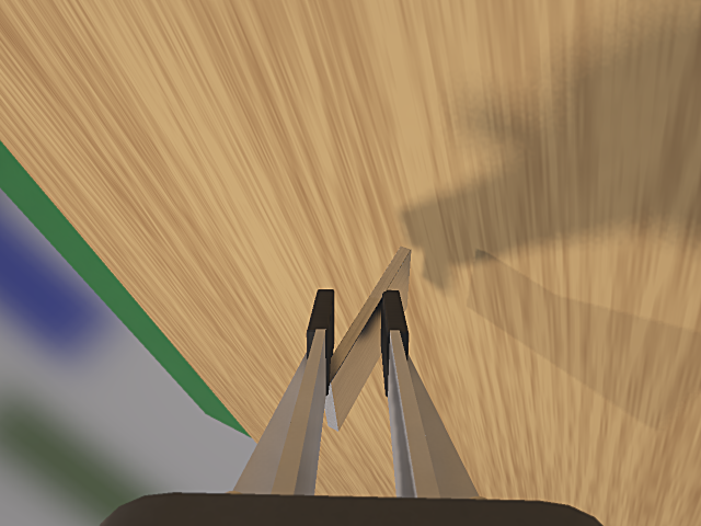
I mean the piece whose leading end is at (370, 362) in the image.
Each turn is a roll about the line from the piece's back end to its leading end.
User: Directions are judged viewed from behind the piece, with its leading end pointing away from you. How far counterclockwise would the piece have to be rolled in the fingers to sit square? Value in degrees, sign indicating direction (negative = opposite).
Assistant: +27
